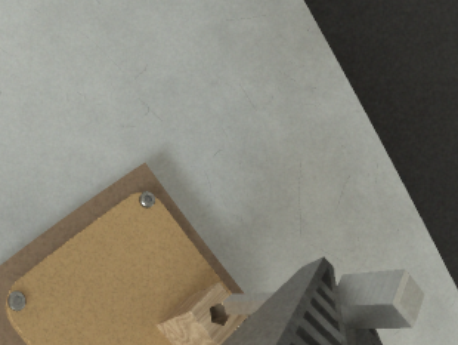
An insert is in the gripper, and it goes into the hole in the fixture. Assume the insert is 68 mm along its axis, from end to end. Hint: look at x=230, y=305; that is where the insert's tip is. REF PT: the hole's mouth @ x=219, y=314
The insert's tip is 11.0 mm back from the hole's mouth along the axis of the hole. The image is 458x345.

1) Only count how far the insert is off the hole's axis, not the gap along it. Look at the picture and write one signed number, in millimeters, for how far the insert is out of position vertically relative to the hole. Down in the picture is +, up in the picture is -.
-1.4 mm
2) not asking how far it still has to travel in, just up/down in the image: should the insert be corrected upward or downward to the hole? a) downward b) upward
a
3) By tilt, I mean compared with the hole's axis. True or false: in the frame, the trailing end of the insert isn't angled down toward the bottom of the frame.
False
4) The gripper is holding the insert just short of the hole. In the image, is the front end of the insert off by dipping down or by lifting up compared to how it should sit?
up
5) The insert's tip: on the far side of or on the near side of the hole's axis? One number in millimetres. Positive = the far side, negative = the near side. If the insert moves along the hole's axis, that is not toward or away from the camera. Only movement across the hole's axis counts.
-1.5
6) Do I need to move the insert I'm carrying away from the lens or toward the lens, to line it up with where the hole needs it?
I need to move it away from the lens.
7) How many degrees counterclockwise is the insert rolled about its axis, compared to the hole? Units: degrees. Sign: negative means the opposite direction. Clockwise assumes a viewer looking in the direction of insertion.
16
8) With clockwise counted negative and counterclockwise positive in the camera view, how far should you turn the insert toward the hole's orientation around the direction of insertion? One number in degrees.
-16°
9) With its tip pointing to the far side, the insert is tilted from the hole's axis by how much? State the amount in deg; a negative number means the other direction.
-4
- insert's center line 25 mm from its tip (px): x=284, y=303
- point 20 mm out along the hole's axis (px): x=250, y=302
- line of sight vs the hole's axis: 31°
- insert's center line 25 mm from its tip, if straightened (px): x=275, y=288
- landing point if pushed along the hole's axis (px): x=214, y=311
